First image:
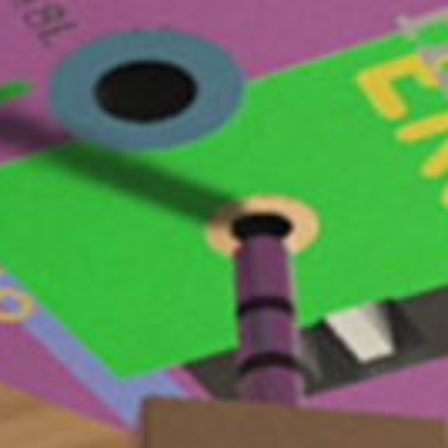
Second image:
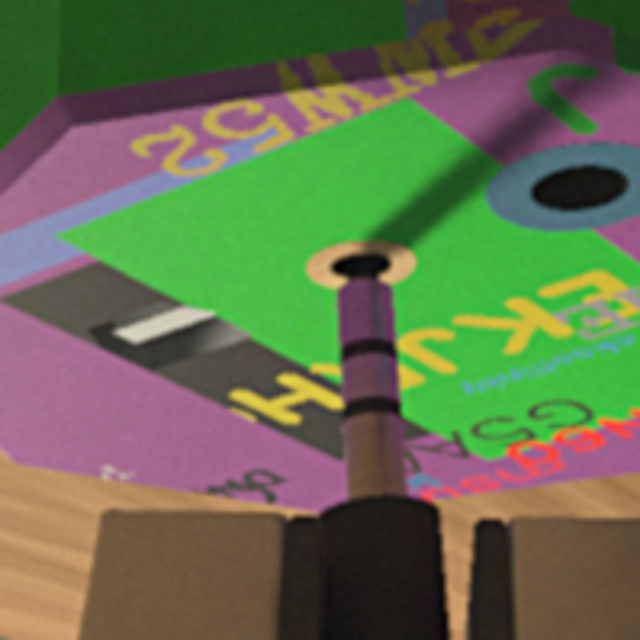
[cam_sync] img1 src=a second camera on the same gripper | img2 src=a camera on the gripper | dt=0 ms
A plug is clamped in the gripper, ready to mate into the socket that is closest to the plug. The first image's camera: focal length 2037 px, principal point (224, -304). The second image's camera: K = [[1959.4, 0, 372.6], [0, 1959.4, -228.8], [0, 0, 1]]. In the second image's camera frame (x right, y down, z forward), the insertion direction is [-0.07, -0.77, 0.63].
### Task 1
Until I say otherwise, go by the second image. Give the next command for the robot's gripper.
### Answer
It's lined up and straight, so guide it straight in.
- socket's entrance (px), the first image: (261, 228)
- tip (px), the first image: (260, 246)
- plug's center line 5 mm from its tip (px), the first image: (266, 323)
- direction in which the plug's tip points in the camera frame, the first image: [-0.05, -0.68, 0.73]
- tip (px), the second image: (364, 284)
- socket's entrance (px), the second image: (361, 265)
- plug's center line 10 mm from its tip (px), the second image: (374, 446)
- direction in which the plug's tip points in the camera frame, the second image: [-0.06, -0.77, 0.63]
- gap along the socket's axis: 1.3 mm
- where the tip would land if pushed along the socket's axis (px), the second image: (362, 264)
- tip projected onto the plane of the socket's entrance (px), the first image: (258, 227)
